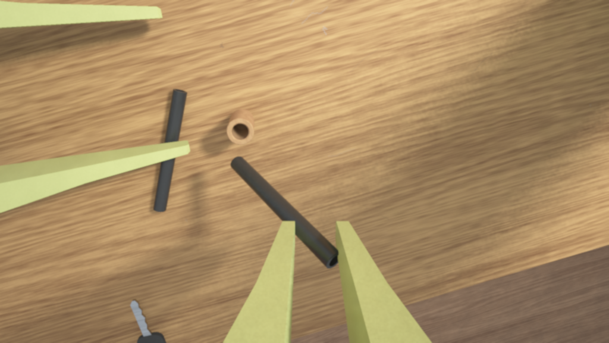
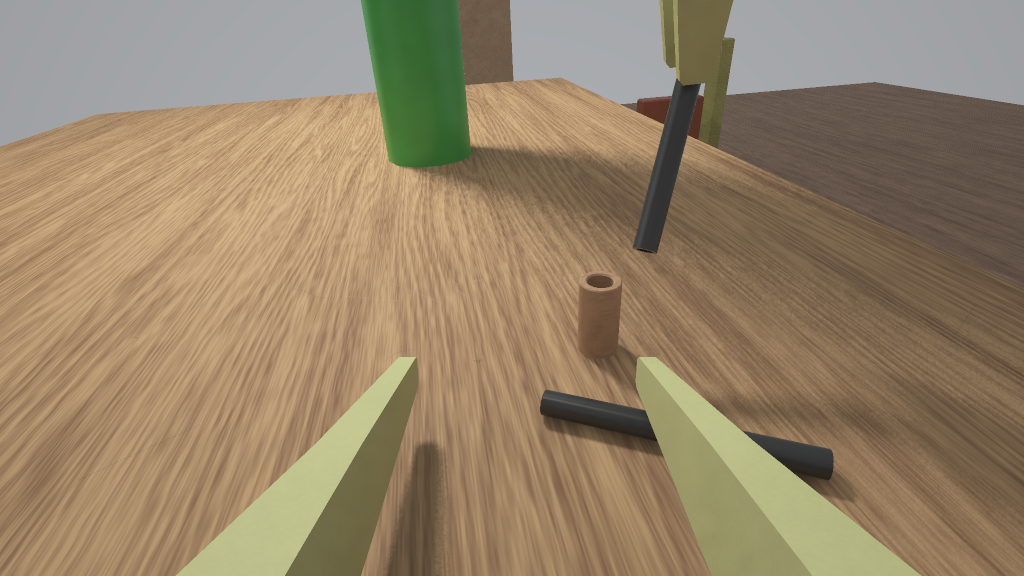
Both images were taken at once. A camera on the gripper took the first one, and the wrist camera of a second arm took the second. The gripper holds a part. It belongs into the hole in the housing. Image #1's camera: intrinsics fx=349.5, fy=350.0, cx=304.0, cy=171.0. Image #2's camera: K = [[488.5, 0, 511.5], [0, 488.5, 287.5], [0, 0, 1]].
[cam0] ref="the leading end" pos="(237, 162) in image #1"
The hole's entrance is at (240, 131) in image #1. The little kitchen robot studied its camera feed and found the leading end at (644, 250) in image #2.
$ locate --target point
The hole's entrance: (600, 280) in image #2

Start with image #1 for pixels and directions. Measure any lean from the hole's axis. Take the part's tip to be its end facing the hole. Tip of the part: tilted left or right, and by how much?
Left by 33°
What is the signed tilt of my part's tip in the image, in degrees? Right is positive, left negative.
-33°
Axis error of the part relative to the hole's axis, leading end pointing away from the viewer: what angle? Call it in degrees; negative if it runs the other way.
-10
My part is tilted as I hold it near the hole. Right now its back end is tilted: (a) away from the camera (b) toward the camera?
a
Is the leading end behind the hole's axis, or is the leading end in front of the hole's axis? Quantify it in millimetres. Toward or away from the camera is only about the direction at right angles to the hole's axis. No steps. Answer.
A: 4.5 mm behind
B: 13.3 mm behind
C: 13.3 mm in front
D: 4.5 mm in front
B
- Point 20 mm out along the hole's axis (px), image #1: (238, 142)
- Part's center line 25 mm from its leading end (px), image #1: (263, 188)
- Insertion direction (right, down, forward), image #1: [-0.13, -0.35, 0.93]
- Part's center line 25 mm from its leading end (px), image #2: (664, 174)
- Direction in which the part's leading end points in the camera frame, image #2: [-0.25, 0.97, 0.01]
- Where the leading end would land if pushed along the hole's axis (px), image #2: (641, 282)
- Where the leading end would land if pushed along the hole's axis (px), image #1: (238, 155)
